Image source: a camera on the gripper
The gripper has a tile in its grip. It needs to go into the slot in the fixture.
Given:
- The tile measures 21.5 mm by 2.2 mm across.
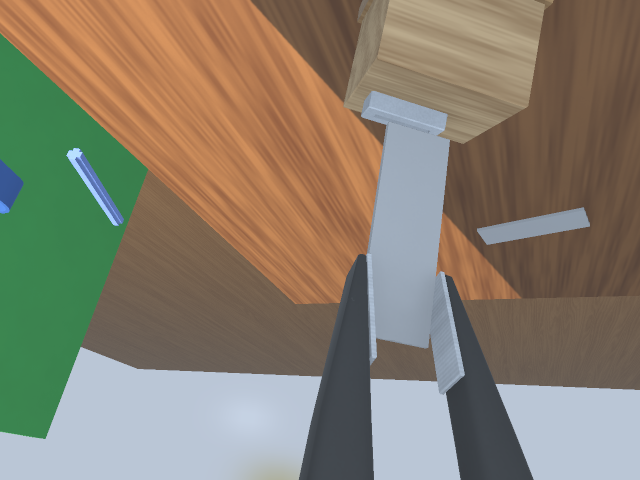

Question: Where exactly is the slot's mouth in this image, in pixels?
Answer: (402, 123)
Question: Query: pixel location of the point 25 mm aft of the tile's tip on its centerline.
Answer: (409, 202)
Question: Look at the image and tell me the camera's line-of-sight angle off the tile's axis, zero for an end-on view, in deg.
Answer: 59
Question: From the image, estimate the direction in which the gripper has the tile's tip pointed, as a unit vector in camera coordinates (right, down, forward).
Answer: [0.17, -0.94, 0.29]
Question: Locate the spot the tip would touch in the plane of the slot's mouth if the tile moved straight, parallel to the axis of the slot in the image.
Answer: (423, 104)
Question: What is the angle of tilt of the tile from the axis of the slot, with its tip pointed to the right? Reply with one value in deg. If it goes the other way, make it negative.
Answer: -3
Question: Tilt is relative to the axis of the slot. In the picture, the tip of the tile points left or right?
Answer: left
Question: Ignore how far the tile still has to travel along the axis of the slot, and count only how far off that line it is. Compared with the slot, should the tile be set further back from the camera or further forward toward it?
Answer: Further back
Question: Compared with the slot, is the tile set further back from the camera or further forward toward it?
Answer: Further forward
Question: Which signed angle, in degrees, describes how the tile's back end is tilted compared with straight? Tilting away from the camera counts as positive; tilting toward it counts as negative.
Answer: -9°
